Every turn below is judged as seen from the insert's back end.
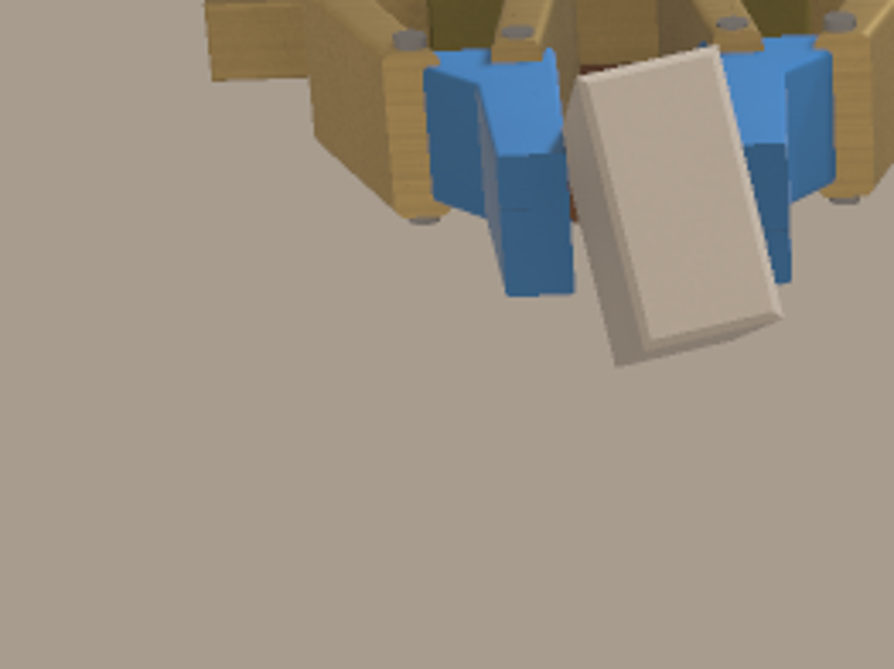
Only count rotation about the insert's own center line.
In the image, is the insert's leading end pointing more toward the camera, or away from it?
toward
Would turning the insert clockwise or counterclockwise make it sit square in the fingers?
counterclockwise
